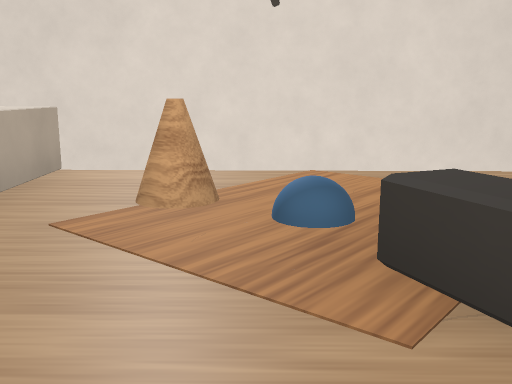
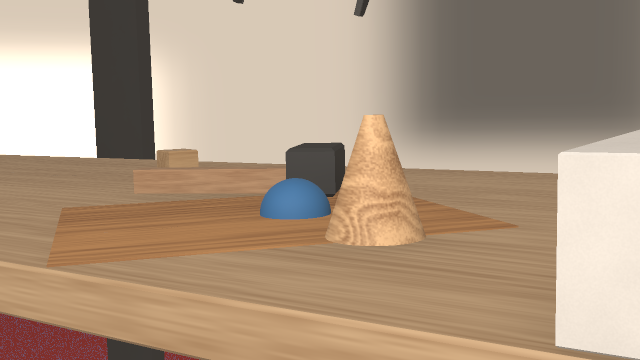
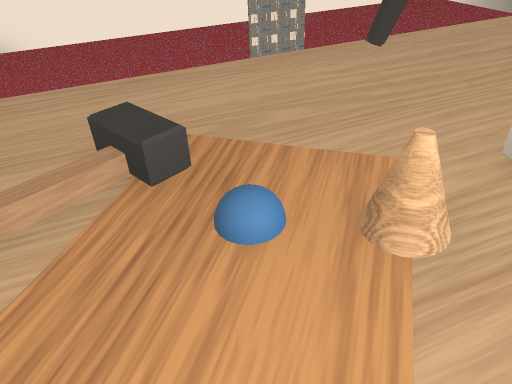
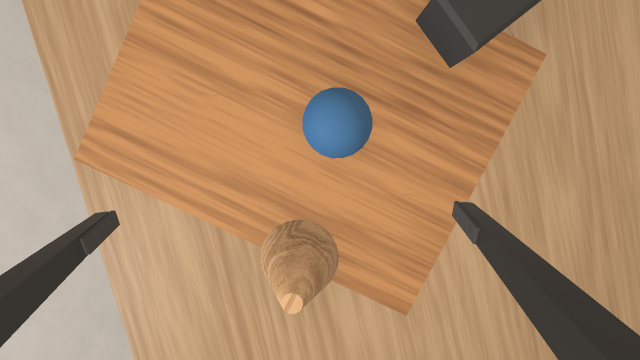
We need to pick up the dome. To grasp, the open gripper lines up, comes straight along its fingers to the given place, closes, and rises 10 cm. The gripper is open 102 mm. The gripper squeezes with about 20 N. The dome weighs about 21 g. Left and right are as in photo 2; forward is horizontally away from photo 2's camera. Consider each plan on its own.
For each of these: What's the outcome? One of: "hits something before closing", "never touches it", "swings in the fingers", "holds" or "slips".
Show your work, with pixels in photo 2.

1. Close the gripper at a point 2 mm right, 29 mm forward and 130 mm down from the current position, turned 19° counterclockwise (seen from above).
Open fingertips: (275, 216) and (339, 196)
Their height above the table: 8 mm
Way in: clear.
The fingers overlap it by 10 mm from their tips.
They meet a corner or a slope.
That's too steep for friction to hold.
Answer: slips

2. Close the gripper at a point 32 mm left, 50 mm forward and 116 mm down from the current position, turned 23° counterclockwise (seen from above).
Open fingertips: (231, 191) and (292, 175)
Their height above the table: 22 mm
Way in: clear.
Between the pads: nothing. They close 4 mm to the side of it.
Answer: never touches it
